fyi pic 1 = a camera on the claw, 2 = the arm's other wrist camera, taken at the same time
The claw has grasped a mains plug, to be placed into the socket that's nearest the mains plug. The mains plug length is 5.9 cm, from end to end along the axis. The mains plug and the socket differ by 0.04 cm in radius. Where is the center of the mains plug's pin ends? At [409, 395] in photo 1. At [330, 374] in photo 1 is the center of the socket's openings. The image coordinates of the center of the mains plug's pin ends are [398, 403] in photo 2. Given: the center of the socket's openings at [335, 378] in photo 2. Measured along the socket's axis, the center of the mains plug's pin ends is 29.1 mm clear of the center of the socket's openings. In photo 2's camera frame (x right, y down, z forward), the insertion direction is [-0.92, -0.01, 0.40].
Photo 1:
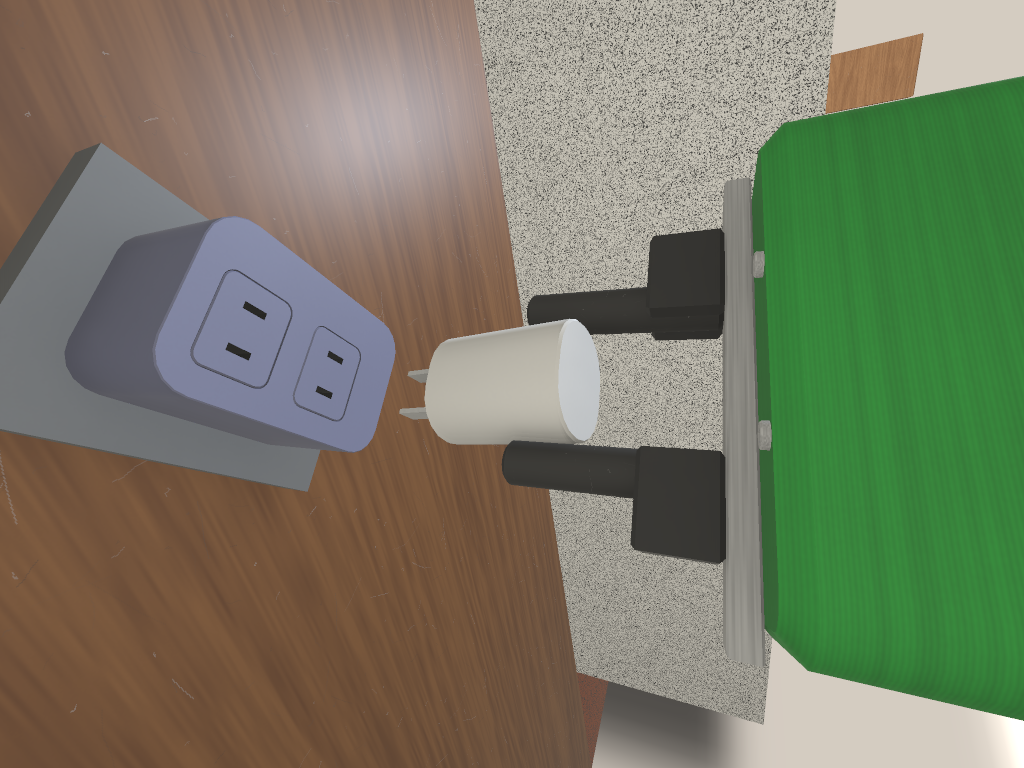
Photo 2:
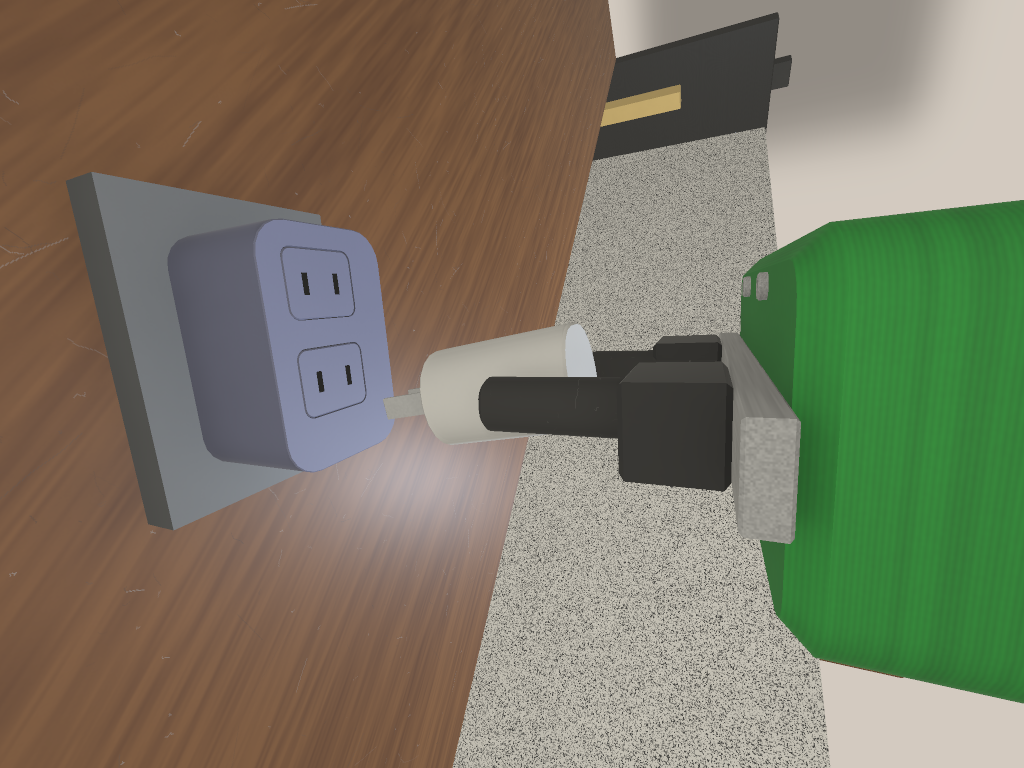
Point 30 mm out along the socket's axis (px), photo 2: [406, 378]
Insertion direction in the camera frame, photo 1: [-0.92, -0.01, 0.40]

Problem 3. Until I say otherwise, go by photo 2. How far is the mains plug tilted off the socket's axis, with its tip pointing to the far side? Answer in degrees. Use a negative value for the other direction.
0
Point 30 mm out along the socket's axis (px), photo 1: [402, 375]

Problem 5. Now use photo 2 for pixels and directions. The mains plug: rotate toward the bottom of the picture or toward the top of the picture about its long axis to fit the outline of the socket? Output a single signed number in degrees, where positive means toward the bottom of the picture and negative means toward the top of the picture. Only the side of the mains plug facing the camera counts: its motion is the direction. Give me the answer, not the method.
0

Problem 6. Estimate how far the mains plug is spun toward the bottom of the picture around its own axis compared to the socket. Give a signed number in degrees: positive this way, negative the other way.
0
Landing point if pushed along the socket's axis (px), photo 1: [341, 393]

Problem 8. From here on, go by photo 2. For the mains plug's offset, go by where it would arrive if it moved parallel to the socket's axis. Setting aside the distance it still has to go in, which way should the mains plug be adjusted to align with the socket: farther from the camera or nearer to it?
Farther

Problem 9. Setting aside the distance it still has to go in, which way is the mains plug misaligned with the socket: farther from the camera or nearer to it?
Nearer
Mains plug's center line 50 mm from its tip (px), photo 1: [548, 383]

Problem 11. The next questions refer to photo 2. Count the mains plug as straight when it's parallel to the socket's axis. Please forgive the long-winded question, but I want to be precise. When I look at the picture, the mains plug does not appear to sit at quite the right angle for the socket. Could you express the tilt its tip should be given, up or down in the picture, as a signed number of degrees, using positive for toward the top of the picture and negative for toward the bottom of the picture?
+9°
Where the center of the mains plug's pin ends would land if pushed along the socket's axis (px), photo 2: [328, 401]

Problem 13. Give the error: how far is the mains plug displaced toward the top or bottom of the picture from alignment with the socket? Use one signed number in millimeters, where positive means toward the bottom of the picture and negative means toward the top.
+8 mm

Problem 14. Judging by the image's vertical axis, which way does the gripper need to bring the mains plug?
Up
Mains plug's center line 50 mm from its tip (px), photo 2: [550, 379]

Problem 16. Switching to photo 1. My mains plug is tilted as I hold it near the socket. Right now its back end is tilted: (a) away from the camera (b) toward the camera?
b

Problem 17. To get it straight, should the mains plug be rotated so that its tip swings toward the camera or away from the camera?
Toward the camera
